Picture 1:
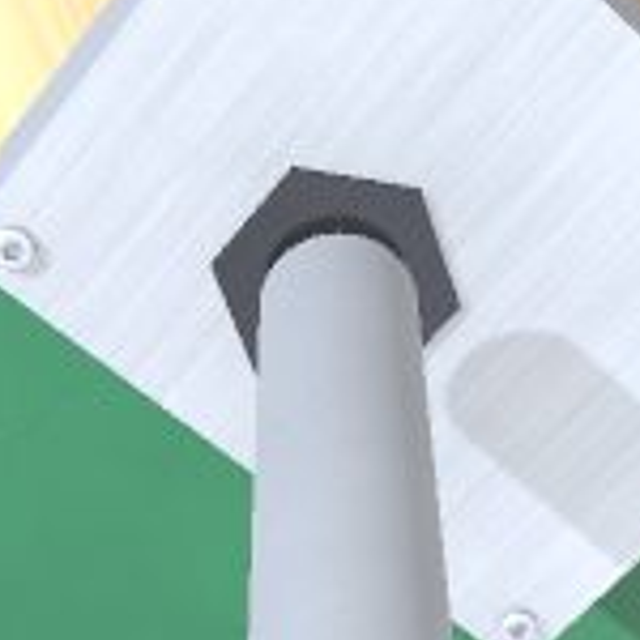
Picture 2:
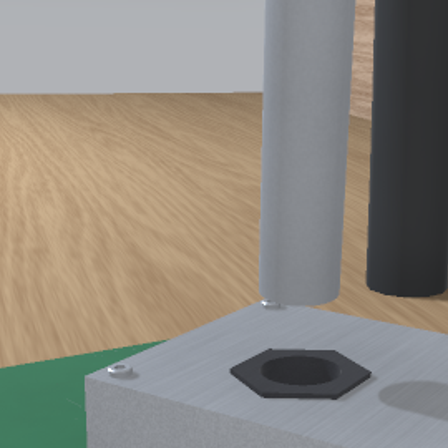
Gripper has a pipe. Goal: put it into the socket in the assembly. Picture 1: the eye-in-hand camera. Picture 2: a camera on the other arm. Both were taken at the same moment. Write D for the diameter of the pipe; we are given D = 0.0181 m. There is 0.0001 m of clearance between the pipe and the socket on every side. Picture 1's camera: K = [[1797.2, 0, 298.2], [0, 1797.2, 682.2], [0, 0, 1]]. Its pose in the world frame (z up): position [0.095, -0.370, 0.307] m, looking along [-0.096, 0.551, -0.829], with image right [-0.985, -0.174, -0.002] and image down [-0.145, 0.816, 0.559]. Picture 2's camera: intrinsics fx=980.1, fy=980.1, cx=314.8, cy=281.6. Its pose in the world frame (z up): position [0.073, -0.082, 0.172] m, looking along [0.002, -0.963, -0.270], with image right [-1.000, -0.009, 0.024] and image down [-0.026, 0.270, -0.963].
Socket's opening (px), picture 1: [336, 287]
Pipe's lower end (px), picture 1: [338, 306]
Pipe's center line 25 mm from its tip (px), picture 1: [342, 421]
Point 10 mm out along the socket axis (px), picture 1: [337, 318]
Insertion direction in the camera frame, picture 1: [0.00, -0.56, 0.83]
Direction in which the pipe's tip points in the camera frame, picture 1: [0.00, -0.64, 0.77]
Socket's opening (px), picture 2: [300, 370]
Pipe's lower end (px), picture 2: [299, 290]
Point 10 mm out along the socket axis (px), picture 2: [301, 327]
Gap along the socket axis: 17 mm
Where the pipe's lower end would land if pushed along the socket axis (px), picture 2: [297, 363]
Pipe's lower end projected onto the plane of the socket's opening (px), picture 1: [336, 252]

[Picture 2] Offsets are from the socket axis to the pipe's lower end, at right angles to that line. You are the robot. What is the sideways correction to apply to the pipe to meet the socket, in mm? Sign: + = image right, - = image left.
+1 mm

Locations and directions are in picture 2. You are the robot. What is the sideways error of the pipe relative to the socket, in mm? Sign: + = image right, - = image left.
-1 mm

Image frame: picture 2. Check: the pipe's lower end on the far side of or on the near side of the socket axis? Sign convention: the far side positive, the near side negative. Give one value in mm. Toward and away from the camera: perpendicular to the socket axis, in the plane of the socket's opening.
4

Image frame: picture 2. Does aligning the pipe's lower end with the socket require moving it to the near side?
Yes

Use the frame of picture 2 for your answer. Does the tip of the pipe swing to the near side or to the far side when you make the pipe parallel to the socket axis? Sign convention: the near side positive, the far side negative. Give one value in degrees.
6

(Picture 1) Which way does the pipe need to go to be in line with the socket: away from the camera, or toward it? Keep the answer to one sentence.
It needs to go away from the camera.
